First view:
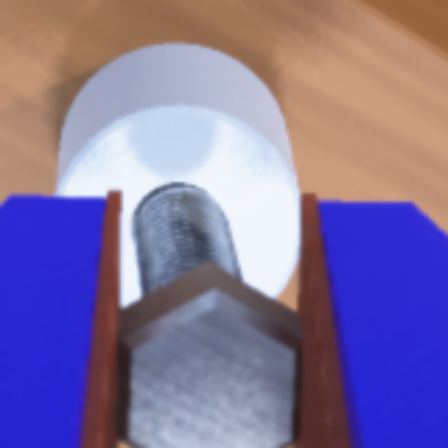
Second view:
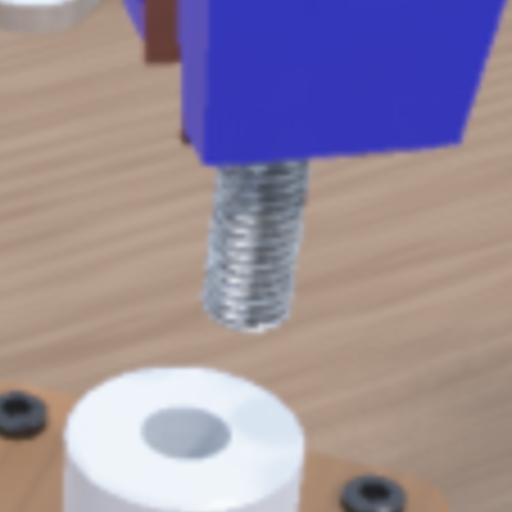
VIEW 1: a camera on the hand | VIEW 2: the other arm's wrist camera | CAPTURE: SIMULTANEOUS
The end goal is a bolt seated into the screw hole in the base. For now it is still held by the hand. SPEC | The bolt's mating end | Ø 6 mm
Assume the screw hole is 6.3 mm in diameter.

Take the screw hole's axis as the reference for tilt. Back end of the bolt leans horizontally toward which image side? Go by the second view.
Right
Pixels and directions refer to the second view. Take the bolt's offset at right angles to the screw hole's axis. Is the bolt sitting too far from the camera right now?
Yes
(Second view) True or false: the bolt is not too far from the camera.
False
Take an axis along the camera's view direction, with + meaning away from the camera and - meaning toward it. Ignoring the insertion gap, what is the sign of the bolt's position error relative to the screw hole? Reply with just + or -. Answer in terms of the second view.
+
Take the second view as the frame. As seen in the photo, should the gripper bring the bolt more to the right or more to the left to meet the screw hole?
It should bring it more to the left.
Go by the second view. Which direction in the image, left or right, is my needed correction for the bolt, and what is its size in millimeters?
Left, 3 mm
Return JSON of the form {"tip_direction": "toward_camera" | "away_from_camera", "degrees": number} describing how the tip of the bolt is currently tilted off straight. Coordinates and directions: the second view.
{"tip_direction": "away_from_camera", "degrees": 2}
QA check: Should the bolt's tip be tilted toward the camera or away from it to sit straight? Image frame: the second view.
The tip should be tilted 2° toward the camera.
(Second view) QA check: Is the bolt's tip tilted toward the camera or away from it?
The tip is tilted 2° away from the camera.
